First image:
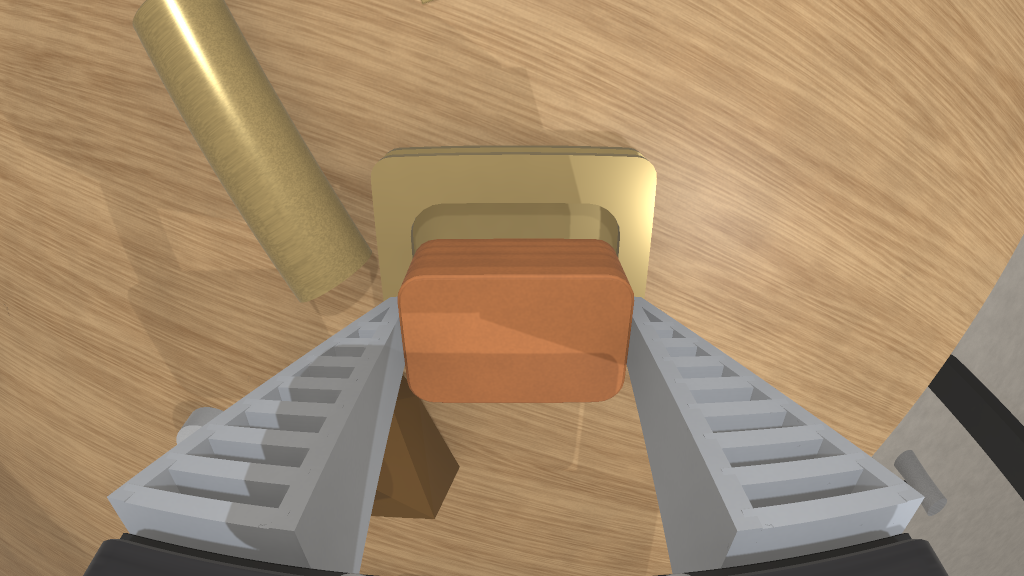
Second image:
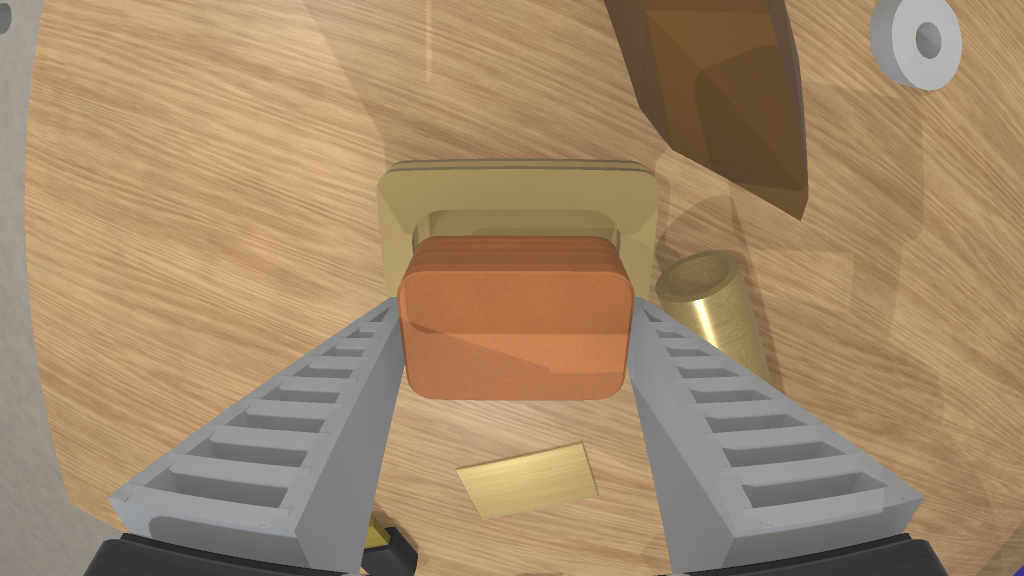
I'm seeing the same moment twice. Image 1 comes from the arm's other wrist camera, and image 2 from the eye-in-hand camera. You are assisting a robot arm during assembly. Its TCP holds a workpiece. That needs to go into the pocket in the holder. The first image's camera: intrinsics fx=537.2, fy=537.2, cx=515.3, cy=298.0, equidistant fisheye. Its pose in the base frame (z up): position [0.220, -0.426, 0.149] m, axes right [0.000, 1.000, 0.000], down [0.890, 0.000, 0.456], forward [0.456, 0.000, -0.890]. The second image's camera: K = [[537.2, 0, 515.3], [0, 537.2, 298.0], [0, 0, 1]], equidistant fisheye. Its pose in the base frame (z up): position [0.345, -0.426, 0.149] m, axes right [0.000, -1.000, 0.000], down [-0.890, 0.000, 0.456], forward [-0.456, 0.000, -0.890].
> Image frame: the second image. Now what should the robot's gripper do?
It's lined up and straight, so push it straight in.
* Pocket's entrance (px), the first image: (515, 271)
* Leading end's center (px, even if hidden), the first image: (515, 298)
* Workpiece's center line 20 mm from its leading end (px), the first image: (515, 340)
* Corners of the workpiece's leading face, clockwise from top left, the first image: (415, 241), (615, 240), (605, 350), (425, 351)
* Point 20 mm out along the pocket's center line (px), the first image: (515, 305)
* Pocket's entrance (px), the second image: (516, 277)
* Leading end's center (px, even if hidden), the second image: (516, 296)
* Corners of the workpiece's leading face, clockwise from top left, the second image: (415, 238), (616, 238), (606, 348), (425, 348)
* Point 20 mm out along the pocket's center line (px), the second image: (516, 311)
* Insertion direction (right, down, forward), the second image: [0.00, -0.46, 0.89]
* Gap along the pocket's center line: 14.0 mm
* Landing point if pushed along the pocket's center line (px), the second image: (516, 273)
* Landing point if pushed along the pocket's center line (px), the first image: (515, 275)
